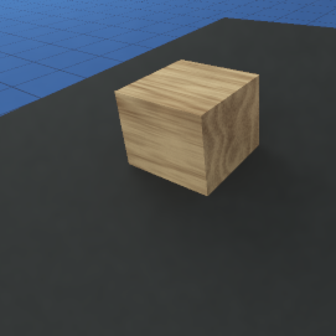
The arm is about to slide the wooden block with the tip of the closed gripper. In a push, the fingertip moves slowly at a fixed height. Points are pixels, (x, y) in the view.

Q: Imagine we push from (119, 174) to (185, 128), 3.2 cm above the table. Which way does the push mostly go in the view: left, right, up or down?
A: right

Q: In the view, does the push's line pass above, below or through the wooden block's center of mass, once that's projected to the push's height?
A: Below it

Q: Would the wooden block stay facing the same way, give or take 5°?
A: No
